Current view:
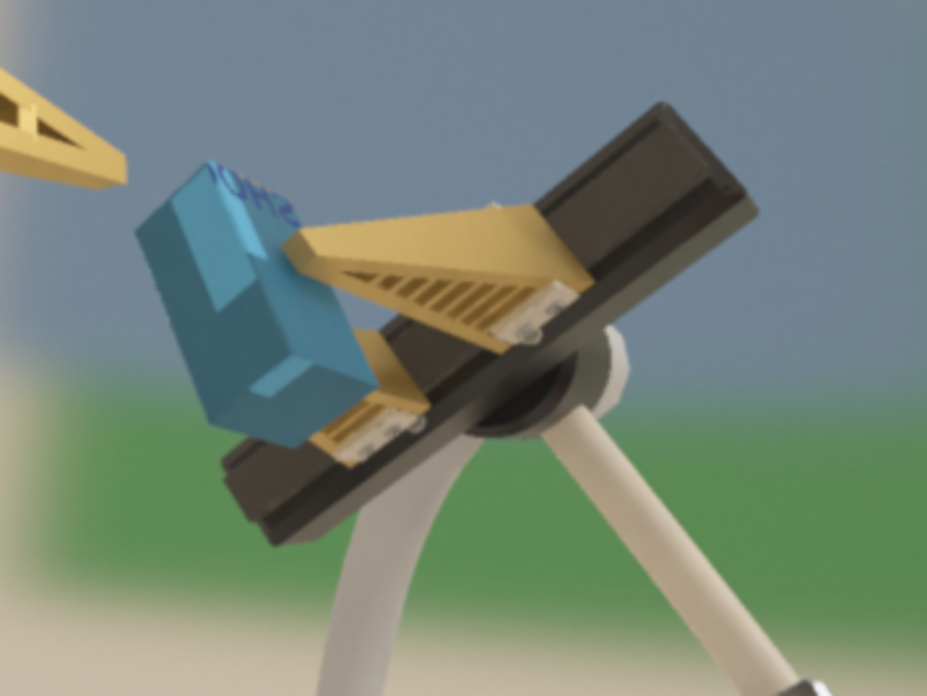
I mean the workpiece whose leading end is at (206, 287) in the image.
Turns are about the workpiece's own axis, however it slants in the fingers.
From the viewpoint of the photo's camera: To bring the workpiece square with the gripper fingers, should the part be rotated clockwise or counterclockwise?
Counterclockwise

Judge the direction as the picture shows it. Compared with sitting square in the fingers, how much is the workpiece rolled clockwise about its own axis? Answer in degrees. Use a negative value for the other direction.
4.5

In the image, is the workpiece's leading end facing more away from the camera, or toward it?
Toward

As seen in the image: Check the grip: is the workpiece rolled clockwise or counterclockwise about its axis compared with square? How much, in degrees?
4.5° clockwise
